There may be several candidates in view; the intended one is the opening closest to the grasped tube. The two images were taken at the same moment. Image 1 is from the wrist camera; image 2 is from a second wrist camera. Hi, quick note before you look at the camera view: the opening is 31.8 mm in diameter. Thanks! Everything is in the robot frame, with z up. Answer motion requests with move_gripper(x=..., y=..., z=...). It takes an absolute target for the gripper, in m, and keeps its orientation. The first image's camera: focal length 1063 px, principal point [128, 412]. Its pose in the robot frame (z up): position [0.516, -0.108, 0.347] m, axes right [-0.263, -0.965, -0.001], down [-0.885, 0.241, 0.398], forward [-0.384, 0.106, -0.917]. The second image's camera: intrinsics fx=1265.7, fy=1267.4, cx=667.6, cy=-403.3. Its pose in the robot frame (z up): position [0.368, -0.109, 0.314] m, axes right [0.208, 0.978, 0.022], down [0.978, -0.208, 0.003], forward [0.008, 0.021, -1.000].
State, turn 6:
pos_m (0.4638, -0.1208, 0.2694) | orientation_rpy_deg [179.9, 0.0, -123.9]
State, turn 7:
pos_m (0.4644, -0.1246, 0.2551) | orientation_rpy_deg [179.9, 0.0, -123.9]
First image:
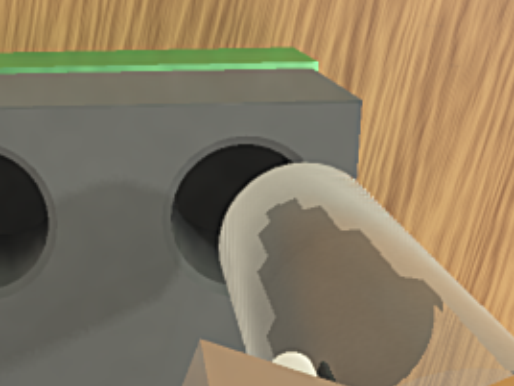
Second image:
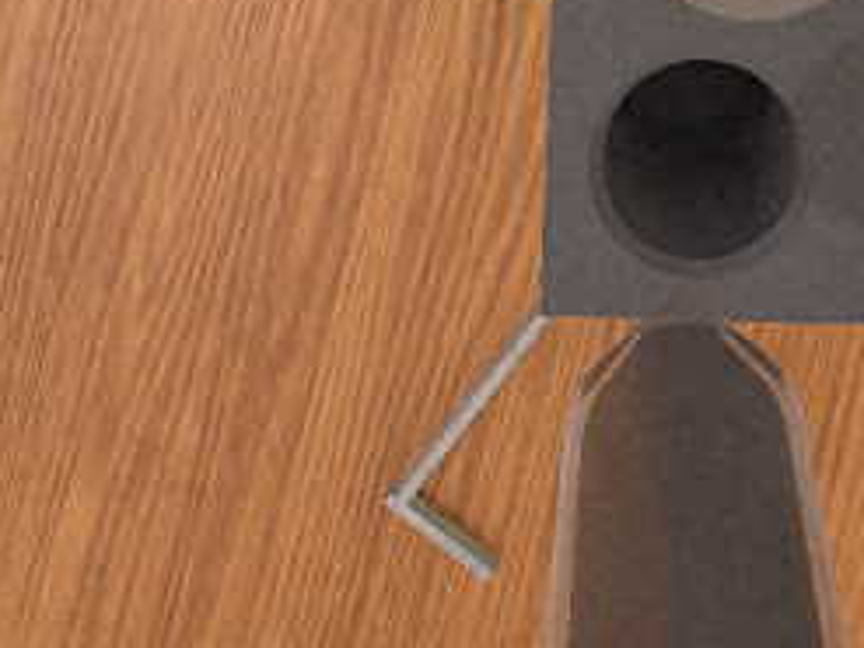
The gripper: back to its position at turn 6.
move_gripper(x=0.4638, y=-0.1208, z=0.2694)
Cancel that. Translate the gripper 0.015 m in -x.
move_gripper(x=0.4494, y=-0.1246, z=0.2551)
